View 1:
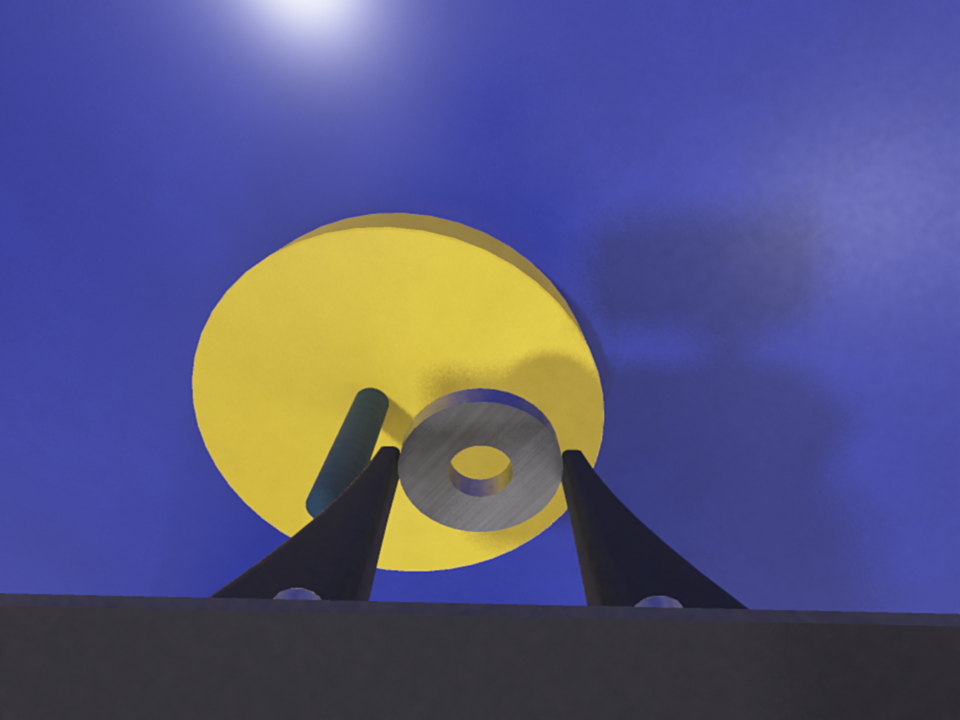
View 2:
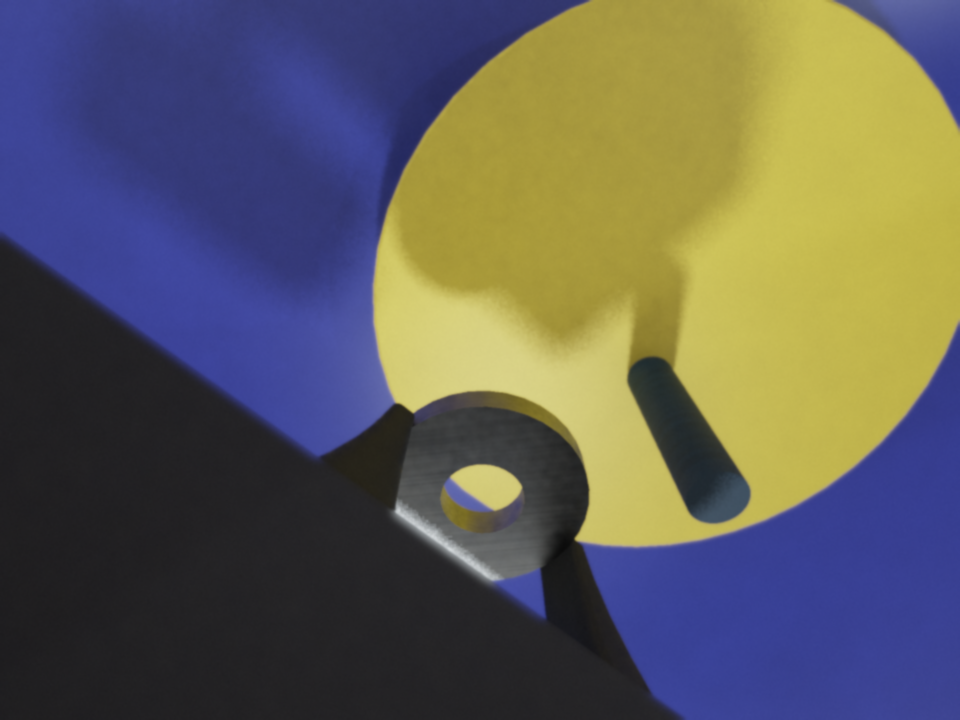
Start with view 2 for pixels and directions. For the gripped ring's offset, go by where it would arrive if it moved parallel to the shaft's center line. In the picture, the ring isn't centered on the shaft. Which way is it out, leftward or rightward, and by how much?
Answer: Leftward, 37.3 mm
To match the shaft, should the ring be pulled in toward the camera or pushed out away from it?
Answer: Pushed out
